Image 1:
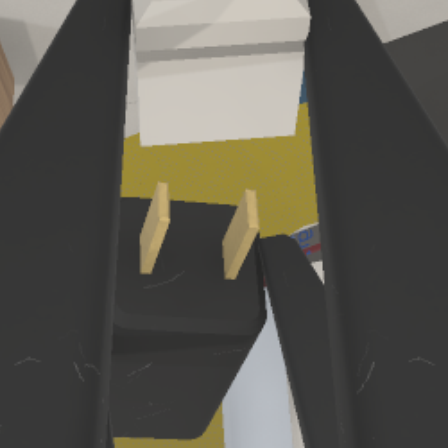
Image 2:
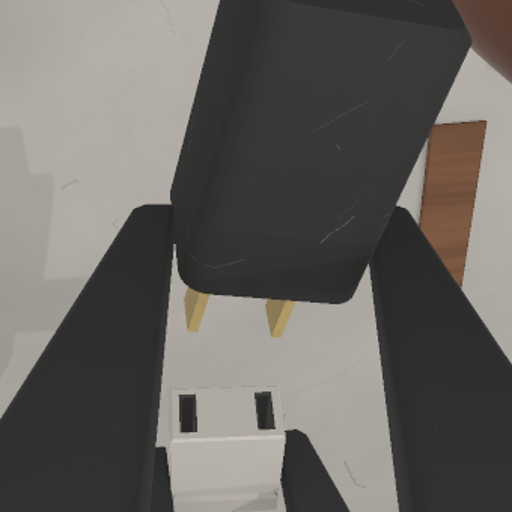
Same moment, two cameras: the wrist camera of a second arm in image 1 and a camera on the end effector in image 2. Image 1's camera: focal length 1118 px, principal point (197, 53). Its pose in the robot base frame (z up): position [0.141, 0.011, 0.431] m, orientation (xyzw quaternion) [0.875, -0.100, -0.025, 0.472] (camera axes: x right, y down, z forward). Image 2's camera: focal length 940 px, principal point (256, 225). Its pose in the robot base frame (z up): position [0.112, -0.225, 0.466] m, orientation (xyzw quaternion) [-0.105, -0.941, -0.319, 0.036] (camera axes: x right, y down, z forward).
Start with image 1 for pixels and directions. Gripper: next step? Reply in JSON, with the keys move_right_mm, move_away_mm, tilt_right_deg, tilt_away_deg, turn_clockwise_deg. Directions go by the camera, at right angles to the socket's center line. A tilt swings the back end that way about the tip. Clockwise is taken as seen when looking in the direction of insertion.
{"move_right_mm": 0.0, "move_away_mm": -0.1, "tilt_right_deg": 11, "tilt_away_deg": 2, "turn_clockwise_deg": 3}

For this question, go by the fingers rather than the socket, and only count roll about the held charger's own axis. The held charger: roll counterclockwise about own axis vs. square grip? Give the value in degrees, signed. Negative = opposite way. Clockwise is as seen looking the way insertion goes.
+8
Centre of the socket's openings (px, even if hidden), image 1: (213, 107)
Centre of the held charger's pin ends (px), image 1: (209, 203)
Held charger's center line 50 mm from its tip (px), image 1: (145, 359)
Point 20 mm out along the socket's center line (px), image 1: (209, 194)
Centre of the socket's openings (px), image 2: (226, 411)
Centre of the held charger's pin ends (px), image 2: (231, 320)
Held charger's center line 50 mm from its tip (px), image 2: (334, 33)
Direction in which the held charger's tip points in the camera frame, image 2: [-0.25, 0.73, 0.64]
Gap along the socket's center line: 22 mm
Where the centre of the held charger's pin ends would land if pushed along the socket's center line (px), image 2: (226, 411)
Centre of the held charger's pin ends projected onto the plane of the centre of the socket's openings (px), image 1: (213, 106)
